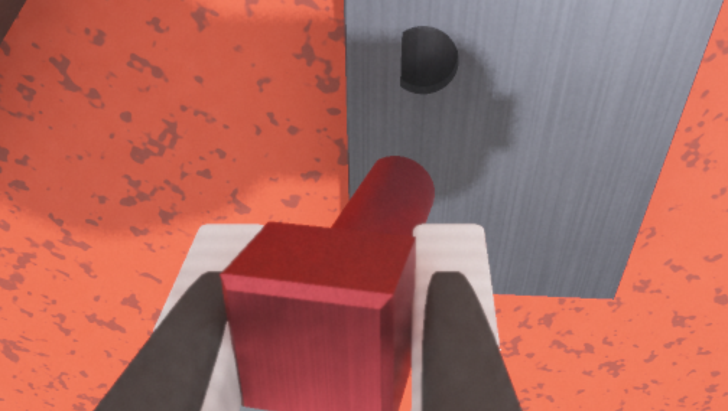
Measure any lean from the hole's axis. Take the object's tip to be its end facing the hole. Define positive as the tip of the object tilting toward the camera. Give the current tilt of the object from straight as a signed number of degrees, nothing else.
-10.7

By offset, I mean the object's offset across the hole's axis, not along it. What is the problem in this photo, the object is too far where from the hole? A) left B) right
A

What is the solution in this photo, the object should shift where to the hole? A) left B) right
B

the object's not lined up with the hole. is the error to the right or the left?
to the left

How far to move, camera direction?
10.7 mm toward the camera.

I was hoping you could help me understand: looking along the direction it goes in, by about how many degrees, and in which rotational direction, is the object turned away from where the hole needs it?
3.0° counterclockwise

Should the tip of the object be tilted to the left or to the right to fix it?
The tip should be tilted to the left.

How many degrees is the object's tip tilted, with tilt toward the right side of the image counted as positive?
10.5°
